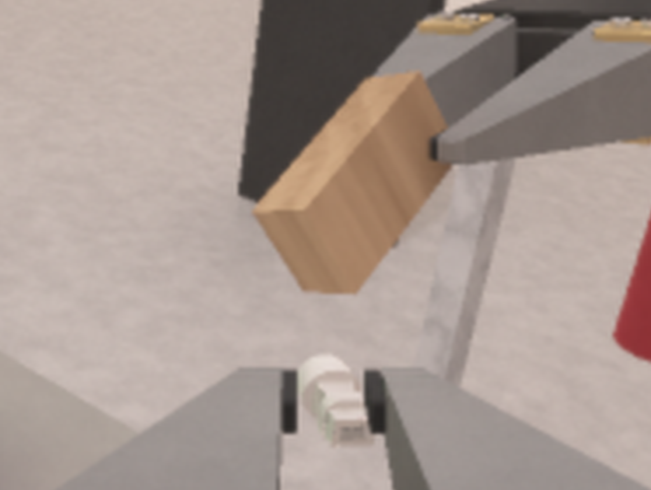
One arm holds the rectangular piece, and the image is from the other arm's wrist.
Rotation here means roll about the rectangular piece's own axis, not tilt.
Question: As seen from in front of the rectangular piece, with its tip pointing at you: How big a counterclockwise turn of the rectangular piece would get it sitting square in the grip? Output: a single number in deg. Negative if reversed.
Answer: -13.4

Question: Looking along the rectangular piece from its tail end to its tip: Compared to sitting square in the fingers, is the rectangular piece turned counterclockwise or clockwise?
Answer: Clockwise

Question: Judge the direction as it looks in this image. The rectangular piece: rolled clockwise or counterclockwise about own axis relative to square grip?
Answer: Counterclockwise
